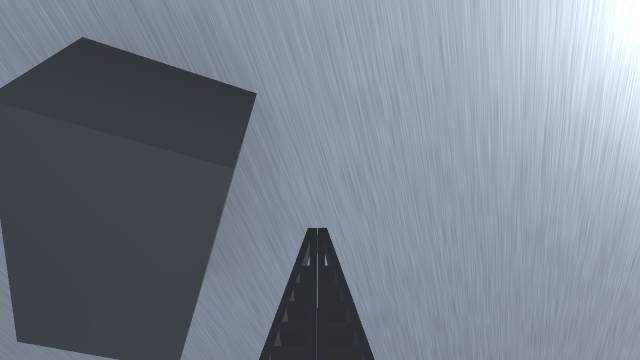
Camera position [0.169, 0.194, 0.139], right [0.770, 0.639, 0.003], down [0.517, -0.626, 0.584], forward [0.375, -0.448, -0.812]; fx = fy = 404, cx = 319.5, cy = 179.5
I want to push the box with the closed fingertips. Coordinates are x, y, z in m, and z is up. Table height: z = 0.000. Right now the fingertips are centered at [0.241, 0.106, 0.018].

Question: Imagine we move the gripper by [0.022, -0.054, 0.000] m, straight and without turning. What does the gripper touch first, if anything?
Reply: Nothing

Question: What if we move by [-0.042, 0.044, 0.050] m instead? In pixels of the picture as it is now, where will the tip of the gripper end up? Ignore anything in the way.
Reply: [294, 187]

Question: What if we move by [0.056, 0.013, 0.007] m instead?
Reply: [436, 286]

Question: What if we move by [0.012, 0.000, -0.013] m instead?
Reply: [338, 224]

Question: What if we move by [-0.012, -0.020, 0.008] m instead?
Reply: [262, 261]

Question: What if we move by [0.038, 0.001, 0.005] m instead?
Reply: [386, 281]
